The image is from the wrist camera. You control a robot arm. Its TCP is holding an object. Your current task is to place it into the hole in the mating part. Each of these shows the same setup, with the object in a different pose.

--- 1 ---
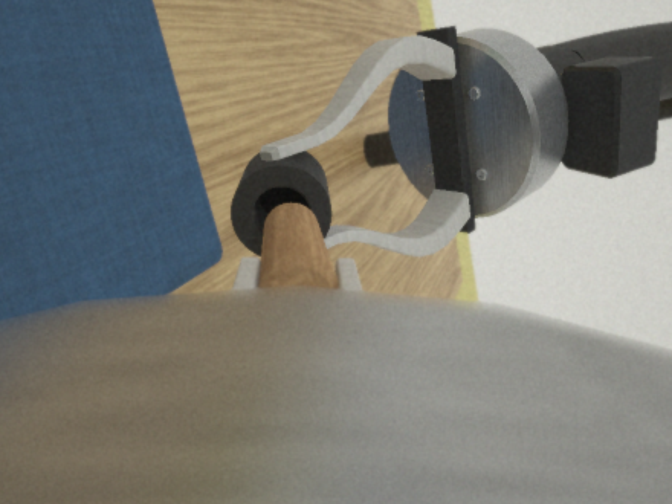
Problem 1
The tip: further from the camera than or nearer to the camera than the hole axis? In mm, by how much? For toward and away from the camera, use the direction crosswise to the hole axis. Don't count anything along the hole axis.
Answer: further, 2.2 mm

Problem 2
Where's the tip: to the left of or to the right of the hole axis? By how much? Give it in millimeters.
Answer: right, 3.3 mm

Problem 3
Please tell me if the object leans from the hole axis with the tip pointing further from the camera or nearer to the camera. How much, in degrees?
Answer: further, 7°

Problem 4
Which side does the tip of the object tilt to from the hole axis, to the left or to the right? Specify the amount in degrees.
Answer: left, 2°

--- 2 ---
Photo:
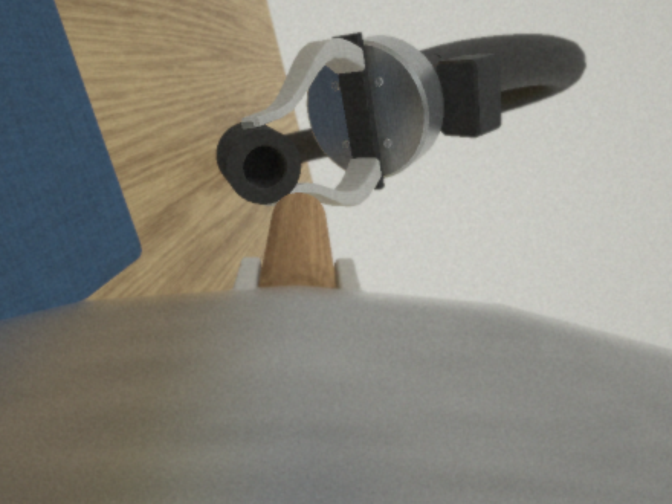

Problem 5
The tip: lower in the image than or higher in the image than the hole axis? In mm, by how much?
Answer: lower, 2.8 mm

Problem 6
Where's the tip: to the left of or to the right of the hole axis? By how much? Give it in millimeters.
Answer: left, 4.0 mm

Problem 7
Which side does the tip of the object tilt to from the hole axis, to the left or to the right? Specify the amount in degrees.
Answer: right, 16°

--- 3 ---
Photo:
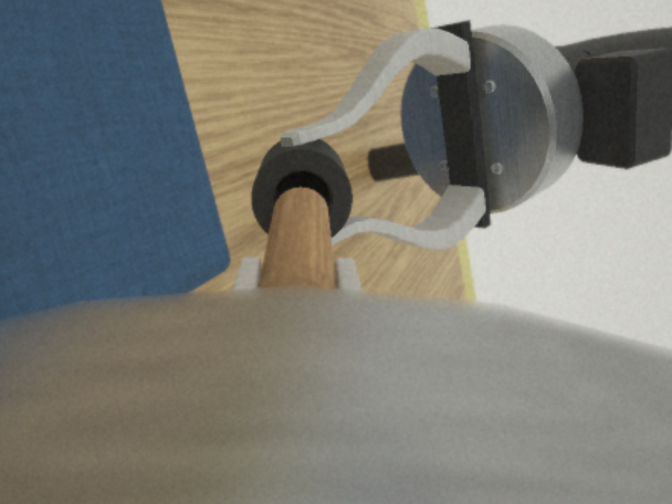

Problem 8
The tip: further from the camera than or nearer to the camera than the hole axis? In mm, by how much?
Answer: further, 2.4 mm

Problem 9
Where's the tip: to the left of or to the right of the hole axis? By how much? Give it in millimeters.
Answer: left, 0.3 mm

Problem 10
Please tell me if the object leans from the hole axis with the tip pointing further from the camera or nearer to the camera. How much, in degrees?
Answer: nearer, 2°

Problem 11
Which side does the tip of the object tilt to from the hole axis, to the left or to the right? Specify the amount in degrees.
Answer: right, 1°

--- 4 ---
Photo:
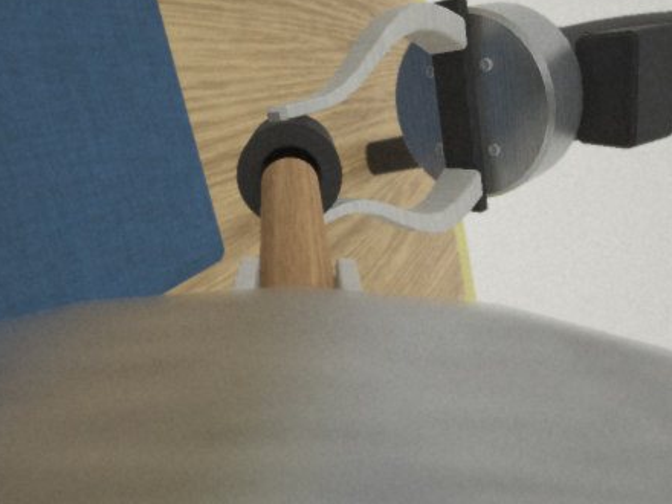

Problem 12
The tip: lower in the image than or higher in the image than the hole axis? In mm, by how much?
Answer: lower, 0.4 mm

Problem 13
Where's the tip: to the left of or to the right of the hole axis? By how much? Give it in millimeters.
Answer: 0.0 mm

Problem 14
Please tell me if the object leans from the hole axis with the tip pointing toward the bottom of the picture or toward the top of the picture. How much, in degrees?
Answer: up, 16°

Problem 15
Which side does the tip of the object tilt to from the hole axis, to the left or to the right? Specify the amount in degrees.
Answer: left, 3°

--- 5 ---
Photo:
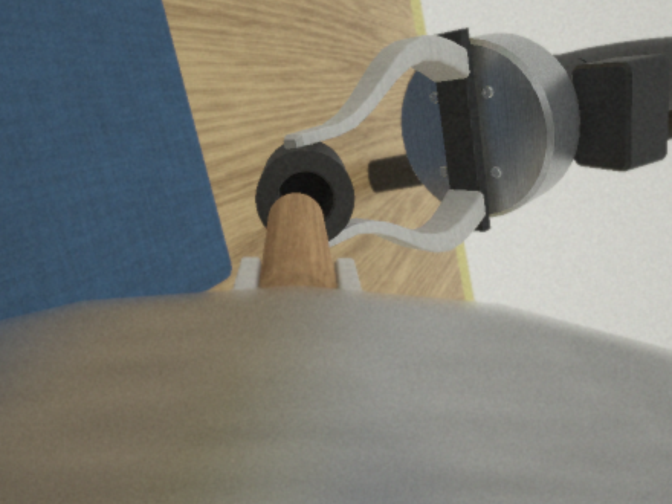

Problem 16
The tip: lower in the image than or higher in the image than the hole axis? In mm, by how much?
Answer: lower, 3.6 mm

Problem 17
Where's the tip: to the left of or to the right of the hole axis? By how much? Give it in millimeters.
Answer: left, 3.1 mm

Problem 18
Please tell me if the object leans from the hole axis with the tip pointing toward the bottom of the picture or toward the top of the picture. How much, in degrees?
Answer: up, 1°

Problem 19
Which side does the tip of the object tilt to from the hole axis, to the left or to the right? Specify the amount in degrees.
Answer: left, 1°

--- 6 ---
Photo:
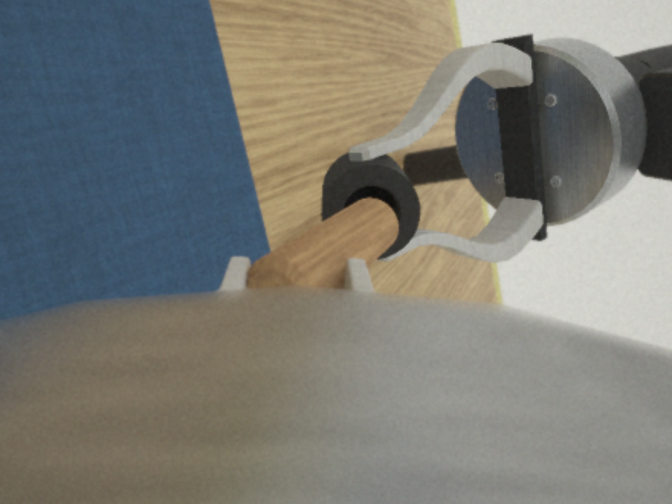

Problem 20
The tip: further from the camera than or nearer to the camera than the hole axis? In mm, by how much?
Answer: 0.0 mm

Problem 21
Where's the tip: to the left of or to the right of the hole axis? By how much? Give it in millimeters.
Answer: right, 0.1 mm

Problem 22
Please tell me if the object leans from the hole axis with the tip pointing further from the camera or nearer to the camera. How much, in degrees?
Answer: further, 8°

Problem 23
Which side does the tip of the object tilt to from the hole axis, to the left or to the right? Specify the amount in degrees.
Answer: right, 23°
